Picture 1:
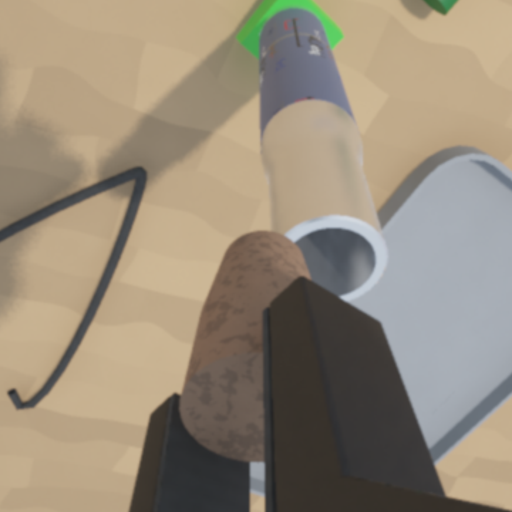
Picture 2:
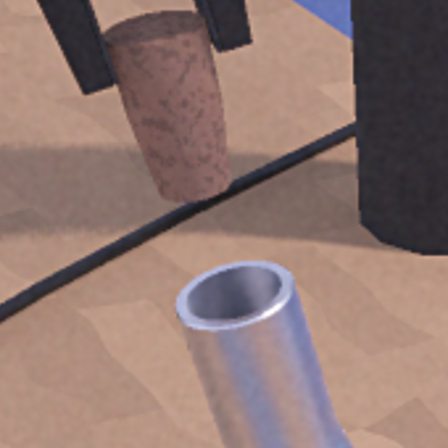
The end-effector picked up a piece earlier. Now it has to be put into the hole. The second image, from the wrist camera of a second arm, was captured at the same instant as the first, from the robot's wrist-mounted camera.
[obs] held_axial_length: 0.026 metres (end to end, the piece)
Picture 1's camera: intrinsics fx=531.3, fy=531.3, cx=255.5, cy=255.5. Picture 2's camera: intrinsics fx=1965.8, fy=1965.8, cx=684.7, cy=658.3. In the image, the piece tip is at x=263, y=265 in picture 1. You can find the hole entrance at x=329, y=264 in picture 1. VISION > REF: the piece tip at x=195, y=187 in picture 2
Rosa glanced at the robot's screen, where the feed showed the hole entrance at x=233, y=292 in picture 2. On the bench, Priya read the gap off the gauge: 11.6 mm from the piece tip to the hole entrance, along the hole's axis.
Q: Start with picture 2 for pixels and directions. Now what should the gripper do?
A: Swing the piece's back end 4° left and 6° to the near side, pivoting on its tip. Move the piece 14.8 mm to the near side. Then push it straight in.
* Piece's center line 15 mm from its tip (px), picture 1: x=261, y=337
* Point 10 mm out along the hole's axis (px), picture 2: x=215, y=238
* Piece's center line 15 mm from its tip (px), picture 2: x=172, y=97
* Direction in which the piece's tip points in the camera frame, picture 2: [0.09, 0.80, 0.60]
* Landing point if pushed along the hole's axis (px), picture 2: x=216, y=249
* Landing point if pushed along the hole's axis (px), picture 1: x=262, y=217
